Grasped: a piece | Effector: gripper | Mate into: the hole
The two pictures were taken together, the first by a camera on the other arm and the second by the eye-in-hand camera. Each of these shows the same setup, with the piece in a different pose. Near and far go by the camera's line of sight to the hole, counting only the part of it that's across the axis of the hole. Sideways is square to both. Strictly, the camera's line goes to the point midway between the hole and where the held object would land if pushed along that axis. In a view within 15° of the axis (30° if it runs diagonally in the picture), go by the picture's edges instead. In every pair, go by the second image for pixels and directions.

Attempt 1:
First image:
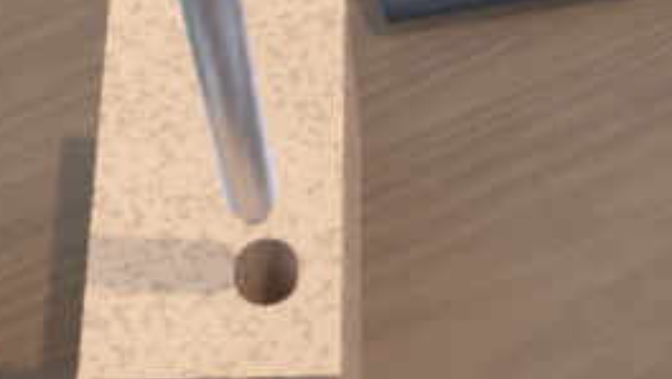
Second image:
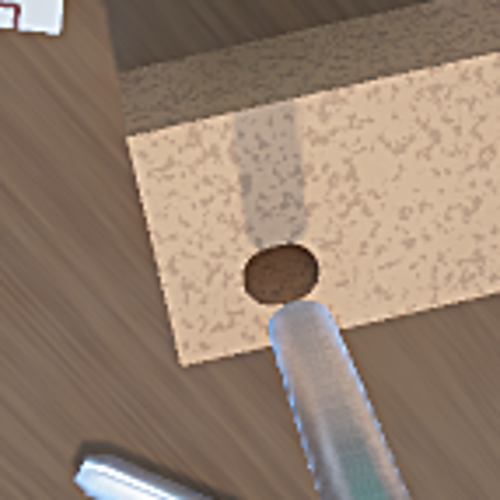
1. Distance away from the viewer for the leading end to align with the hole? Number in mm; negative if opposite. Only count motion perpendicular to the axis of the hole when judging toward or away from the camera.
0

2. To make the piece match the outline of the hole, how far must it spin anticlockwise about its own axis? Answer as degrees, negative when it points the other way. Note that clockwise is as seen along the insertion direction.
0.0

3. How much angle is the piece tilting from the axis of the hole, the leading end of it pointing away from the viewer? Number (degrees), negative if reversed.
0.0
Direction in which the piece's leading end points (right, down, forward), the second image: [0.03, -0.35, 0.93]

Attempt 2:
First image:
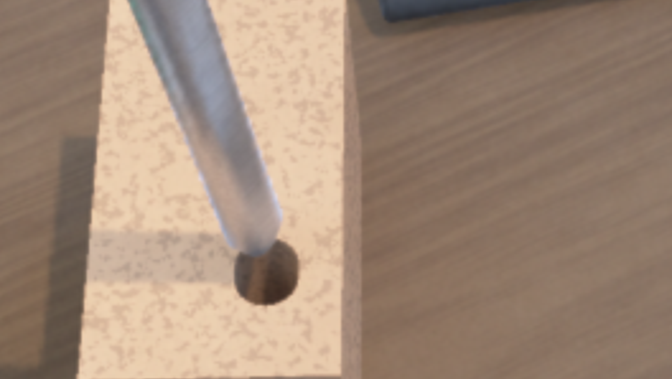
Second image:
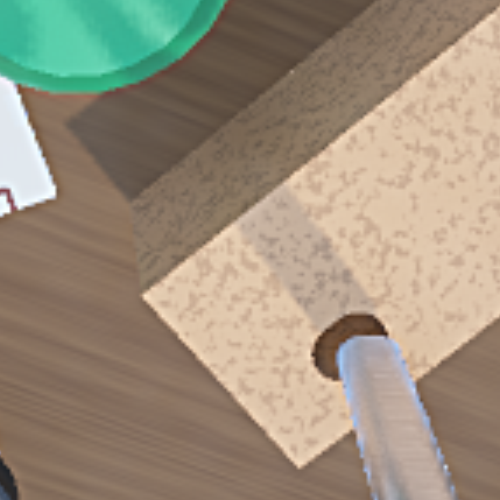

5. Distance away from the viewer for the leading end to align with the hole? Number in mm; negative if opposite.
1

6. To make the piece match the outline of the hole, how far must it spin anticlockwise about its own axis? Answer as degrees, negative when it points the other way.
38.9

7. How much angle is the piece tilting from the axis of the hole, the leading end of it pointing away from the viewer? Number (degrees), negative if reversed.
4.8
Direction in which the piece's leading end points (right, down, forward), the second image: [0.10, -0.31, 0.95]

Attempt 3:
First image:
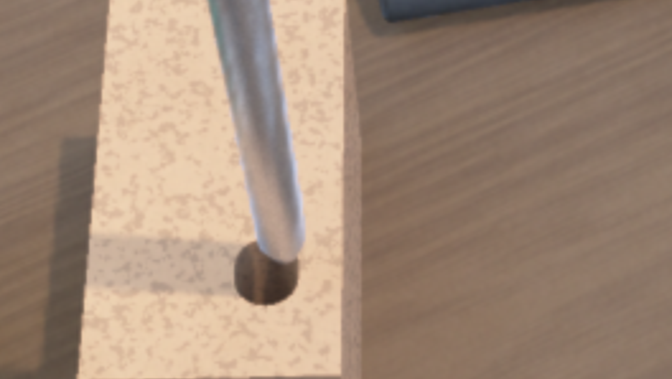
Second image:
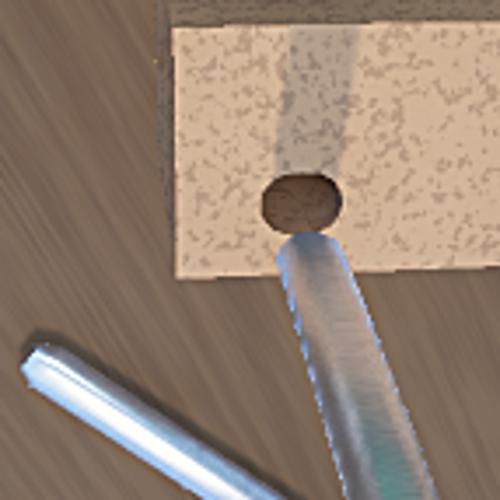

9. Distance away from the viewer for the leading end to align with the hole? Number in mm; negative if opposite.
-3

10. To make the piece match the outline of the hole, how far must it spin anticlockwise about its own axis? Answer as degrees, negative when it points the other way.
0.0

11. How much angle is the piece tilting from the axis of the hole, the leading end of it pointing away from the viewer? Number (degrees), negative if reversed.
0.0
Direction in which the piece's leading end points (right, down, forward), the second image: [0.02, -0.45, 0.89]

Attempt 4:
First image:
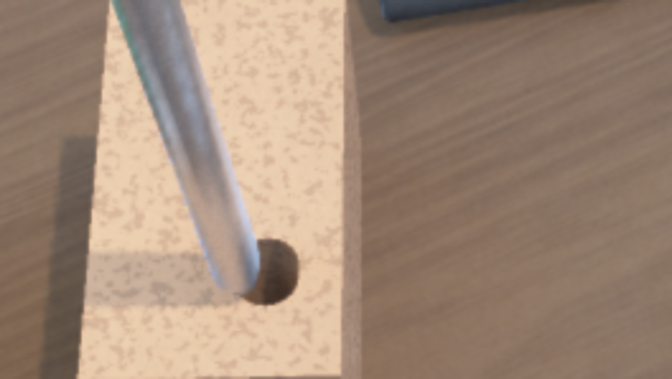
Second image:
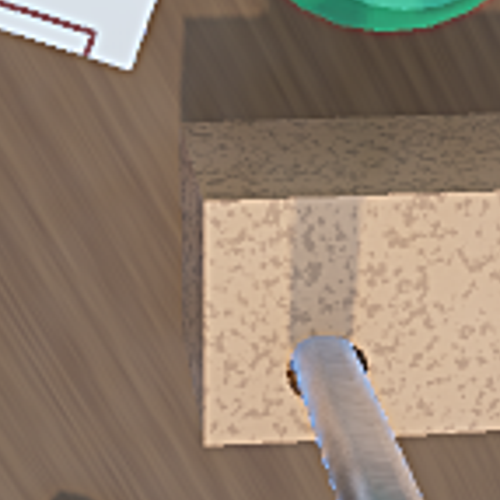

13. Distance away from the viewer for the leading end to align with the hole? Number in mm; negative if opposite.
4

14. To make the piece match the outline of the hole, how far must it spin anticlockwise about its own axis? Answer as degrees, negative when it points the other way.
0.0

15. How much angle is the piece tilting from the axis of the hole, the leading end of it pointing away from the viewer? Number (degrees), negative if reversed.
3.2
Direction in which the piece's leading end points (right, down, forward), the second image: [0.04, -0.31, 0.95]
